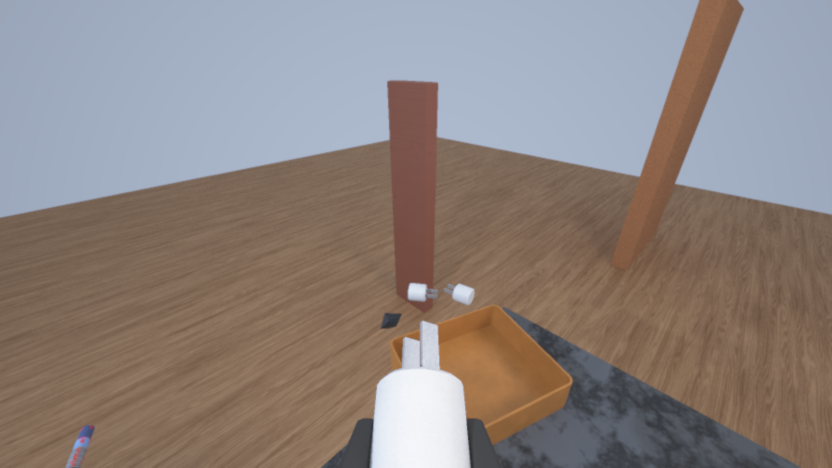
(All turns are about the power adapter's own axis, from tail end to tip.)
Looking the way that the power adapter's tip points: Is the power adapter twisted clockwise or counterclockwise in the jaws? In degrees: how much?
clockwise, 30°
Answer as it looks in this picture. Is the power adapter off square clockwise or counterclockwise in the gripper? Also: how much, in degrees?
clockwise, 30°
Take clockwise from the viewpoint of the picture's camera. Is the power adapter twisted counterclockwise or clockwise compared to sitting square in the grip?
clockwise
